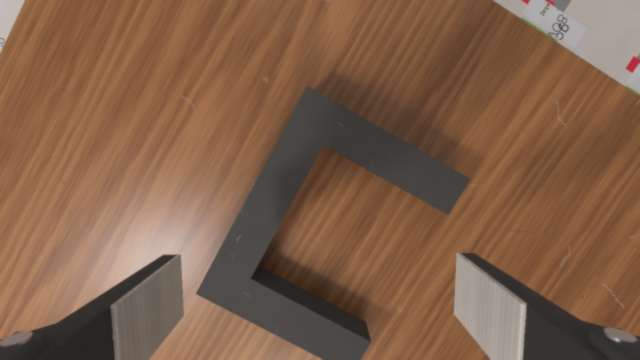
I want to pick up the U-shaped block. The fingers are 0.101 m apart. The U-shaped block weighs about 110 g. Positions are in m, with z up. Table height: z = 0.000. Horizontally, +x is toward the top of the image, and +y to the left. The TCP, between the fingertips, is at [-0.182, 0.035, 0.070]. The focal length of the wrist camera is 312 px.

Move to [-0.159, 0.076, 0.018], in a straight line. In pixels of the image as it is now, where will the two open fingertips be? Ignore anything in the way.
[146, 199] and [337, 198]

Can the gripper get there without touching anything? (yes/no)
yes
